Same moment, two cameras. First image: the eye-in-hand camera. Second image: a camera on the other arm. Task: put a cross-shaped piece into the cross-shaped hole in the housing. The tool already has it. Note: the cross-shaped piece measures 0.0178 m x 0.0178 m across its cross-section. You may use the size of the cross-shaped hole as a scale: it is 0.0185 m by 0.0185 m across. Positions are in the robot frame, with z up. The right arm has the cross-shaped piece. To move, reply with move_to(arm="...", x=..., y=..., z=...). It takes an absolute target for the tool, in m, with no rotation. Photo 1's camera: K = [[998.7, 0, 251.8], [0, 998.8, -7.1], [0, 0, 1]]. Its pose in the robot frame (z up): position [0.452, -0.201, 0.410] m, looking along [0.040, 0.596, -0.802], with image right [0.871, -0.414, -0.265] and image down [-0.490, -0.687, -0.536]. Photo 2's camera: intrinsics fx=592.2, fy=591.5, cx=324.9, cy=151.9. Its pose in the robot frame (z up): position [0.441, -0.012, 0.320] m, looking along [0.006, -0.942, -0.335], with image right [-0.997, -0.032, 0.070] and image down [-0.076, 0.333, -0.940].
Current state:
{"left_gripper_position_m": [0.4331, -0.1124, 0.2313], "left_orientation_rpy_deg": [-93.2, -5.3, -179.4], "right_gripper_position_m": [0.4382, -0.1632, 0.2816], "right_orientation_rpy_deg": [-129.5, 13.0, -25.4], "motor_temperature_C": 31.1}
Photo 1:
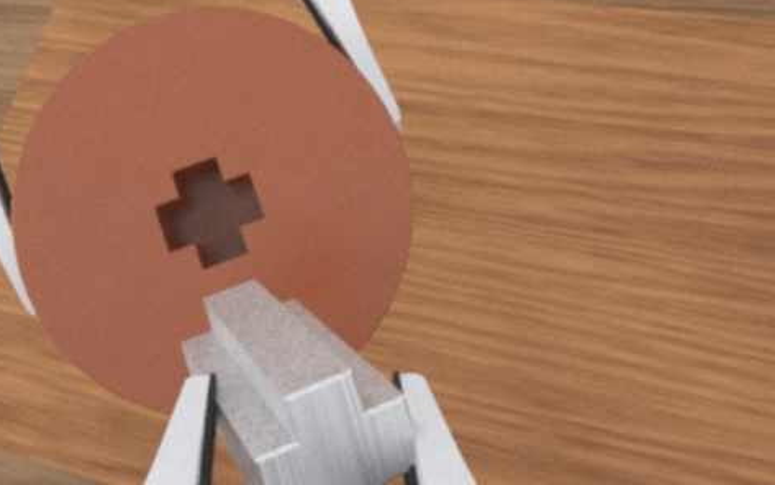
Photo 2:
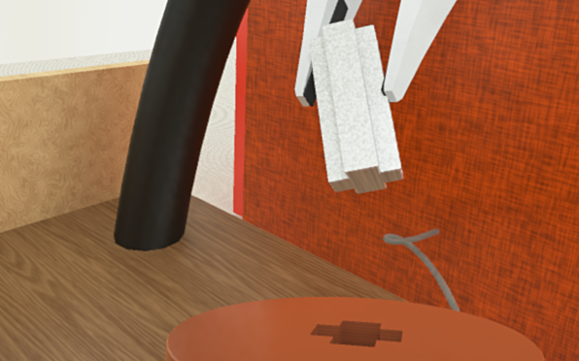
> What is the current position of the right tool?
[0.4382, -0.1632, 0.2816]

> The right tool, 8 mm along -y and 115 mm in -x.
move_to(arm="right", x=0.3232, y=-0.1712, z=0.2816)

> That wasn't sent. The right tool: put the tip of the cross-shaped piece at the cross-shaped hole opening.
move_to(arm="right", x=0.4394, y=-0.1307, z=0.2607)
